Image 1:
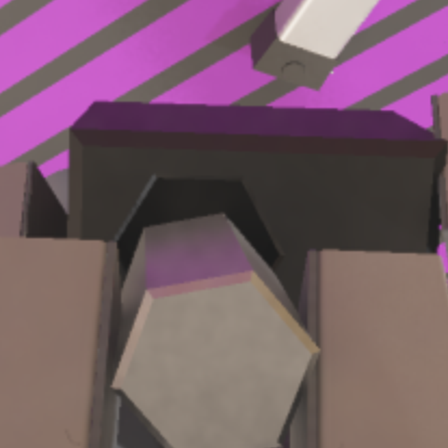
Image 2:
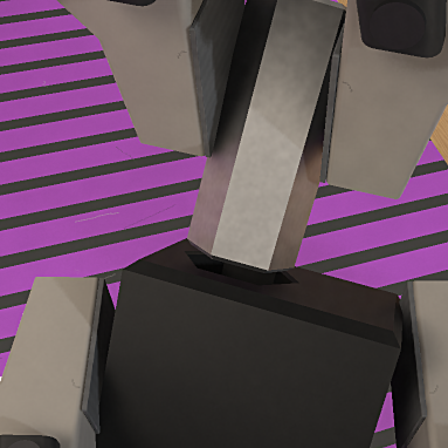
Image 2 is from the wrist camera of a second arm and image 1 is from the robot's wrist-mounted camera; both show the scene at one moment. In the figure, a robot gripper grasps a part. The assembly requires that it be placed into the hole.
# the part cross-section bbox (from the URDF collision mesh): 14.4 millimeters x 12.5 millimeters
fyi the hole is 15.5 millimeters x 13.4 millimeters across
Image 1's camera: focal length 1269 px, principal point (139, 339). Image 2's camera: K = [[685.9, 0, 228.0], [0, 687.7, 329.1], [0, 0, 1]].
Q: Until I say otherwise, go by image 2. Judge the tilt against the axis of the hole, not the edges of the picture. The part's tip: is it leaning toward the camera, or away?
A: toward

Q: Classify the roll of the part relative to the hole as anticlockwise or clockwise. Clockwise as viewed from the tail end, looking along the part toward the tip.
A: Anticlockwise

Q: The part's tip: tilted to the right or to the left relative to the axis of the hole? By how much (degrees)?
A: Left, 3 degrees

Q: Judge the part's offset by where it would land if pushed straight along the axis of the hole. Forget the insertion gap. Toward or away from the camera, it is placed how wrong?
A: Too much toward the camera

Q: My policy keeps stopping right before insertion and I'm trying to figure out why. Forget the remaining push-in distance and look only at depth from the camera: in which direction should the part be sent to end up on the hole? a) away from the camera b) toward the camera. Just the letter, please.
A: a
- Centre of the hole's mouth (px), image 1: (195, 252)
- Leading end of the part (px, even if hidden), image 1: (195, 286)
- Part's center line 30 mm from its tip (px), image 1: (215, 367)
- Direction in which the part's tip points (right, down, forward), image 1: [0.00, -0.23, 0.97]
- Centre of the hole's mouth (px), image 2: (240, 266)
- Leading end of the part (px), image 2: (239, 257)
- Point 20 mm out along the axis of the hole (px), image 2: (275, 114)
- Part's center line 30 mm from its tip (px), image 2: (306, 13)
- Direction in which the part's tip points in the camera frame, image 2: [-0.26, 0.92, 0.29]
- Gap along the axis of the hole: 2 mm
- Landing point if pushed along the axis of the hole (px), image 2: (236, 270)
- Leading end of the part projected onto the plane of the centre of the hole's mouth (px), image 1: (195, 282)

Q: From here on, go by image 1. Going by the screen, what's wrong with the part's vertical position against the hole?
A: It's low

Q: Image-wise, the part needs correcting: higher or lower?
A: Higher
